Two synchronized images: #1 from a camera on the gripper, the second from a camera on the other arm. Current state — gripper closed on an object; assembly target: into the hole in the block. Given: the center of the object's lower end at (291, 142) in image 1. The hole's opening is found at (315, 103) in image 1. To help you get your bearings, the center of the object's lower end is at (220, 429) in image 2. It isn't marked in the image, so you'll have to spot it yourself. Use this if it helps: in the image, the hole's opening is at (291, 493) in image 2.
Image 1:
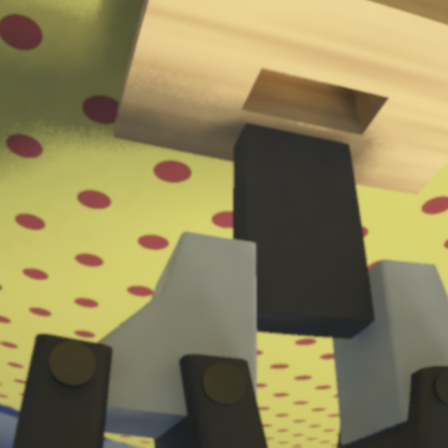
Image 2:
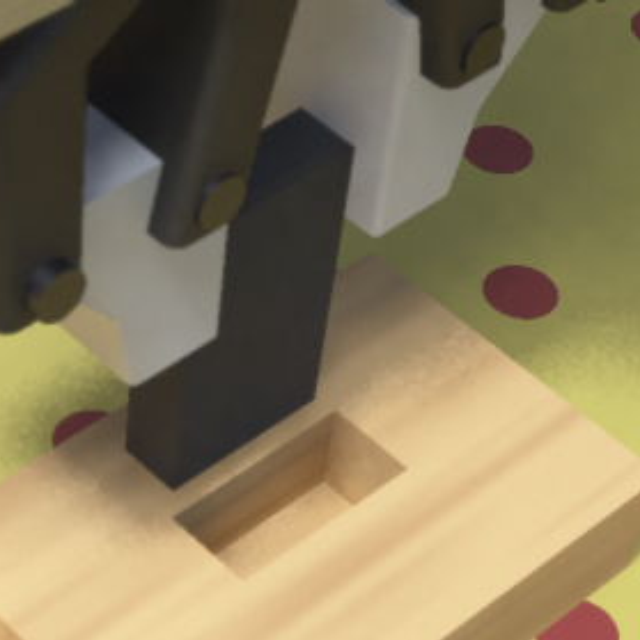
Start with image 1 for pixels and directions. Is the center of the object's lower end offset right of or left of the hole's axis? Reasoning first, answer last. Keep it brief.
Tip at (291, 142), hole at (315, 103)
Gap along the axis ≈ 0.1 mm
Pushed straight in, it lands at (291, 141)
Its miss has a component of 28.1 px left
Scale that way ≈ 6.47 px/mm
Offset = 28.1 / 6.47 = 4.3 mm
So: left
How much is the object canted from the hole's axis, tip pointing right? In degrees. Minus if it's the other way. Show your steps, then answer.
Tip at (291, 142)
30 mm back along its center line: (304, 319)
If it were straight, that would be at (304, 319)
The difference has a component of 0.0 px left
At about 7.69 px/mm, that's 0.0 / 7.69 = 0.0 mm
Its back end leans asin(0.0 / 30) = 0° that way
So: 0
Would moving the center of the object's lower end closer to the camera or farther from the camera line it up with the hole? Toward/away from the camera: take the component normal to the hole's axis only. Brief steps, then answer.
Image 1: tip at (291, 142), hole at (315, 103)
Image 2: tip at (220, 429), hole at (291, 493)
Let g be the gap along the axis, d the offset away from image 1's camera, and s the offset to the right in image 1
s ≈ -4.3 mm
In image 1 it looks 5.6 mm out along the axis: 0.74 g + 0.67 d + 0.02 s = 5.6
In image 2 it looks -7.2 mm across the axis (right is positive): -0.98 d - 0.22 s = -7.2
Solving: g = 0.2 mm, d = 8.3 mm
So: closer
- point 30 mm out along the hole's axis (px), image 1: (337, 289)
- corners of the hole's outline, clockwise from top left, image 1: (261, 67), (389, 97), (361, 135), (241, 109)
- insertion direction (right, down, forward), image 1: [0.00, -0.70, 0.72]
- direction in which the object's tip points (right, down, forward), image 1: [0.00, -0.70, 0.72]
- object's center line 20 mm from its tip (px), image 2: (238, 269)
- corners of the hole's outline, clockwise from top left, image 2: (171, 518), (336, 409), (408, 468), (243, 582)
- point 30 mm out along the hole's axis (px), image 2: (330, 245)
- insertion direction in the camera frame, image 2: [-0.07, 0.61, 0.79]
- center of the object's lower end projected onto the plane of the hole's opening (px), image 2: (220, 431)
